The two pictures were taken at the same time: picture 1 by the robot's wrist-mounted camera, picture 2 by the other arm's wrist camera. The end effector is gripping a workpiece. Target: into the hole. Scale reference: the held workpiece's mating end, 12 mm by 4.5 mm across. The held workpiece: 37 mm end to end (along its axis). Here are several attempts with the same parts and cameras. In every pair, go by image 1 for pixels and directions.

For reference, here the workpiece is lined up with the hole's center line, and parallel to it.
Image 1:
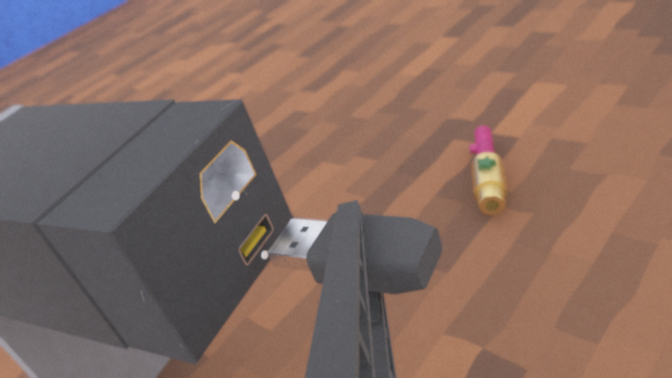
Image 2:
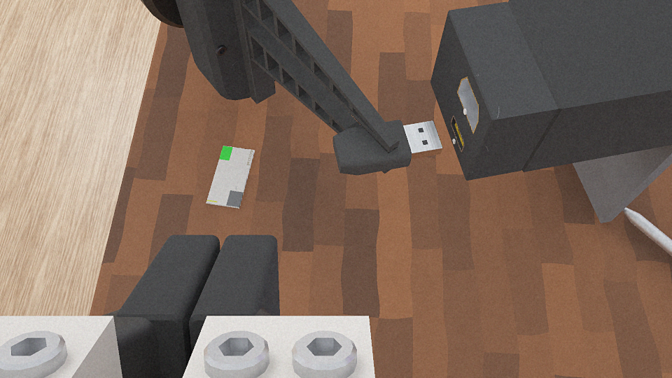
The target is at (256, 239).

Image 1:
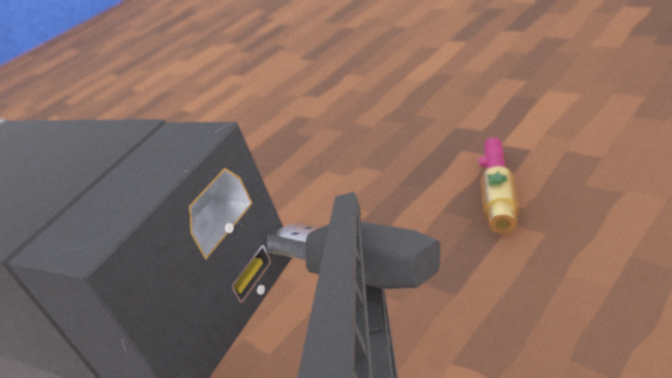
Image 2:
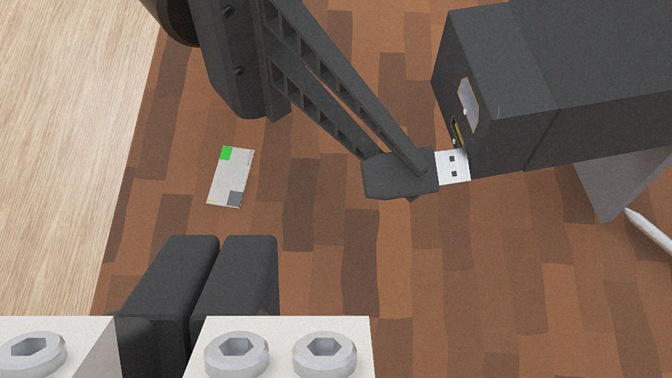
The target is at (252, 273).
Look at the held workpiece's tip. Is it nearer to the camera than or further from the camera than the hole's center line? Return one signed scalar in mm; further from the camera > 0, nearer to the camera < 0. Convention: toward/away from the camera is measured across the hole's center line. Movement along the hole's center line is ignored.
9

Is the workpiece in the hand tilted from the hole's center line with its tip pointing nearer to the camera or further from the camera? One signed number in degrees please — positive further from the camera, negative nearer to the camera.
0

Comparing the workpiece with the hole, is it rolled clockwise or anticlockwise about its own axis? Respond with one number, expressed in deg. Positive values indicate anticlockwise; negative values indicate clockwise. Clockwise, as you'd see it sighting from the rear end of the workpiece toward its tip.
-28

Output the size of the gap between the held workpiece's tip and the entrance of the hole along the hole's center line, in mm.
0 mm

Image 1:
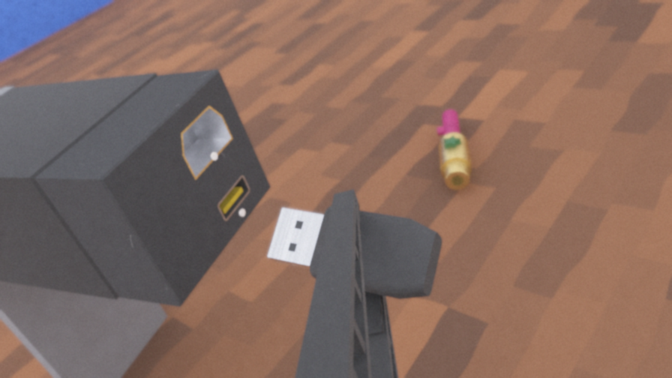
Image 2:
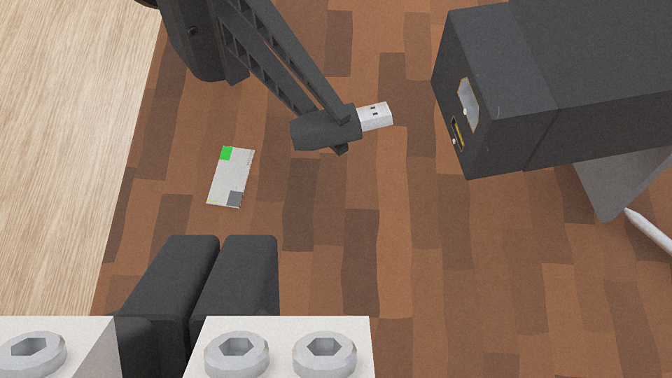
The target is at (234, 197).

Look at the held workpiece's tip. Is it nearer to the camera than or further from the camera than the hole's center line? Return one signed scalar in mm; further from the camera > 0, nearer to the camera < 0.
-10

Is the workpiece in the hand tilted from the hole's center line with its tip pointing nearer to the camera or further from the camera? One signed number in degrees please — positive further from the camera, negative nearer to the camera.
-5

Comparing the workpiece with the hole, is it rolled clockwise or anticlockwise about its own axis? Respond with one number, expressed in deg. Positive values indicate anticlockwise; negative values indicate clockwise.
31

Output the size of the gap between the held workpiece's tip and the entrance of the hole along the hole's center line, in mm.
22 mm

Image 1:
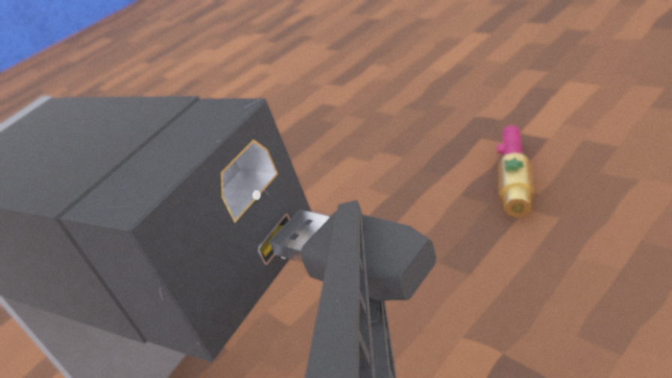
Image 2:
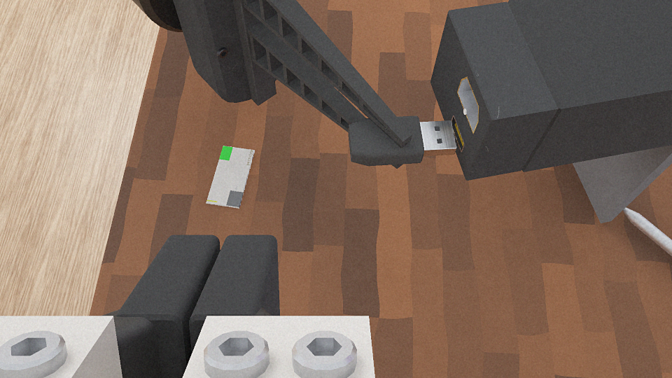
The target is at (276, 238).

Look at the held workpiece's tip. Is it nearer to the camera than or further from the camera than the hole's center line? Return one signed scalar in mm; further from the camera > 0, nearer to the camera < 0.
0

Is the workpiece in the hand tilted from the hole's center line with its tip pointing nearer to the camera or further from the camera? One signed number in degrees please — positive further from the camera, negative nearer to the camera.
5

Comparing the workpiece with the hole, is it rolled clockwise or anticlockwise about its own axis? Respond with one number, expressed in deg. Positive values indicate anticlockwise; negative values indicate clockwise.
0

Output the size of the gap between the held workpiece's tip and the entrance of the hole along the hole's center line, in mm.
3 mm

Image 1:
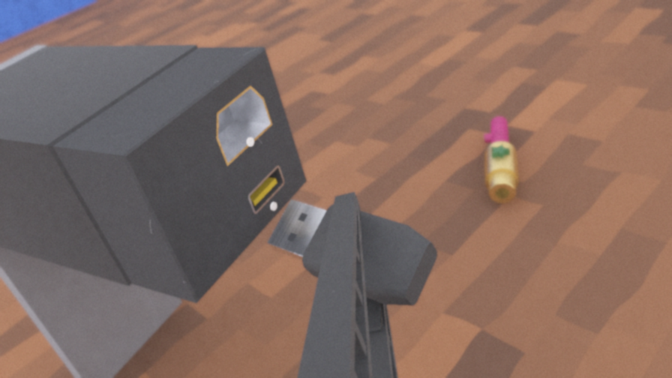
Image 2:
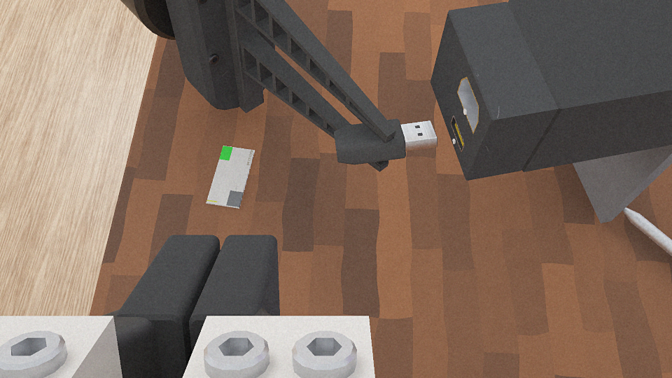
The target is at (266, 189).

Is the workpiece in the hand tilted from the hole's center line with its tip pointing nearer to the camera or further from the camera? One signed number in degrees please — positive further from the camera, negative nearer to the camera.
1

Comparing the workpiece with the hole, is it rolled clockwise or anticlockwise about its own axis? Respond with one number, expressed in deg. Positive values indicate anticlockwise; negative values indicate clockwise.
24

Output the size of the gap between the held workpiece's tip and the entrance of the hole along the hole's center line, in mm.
6 mm
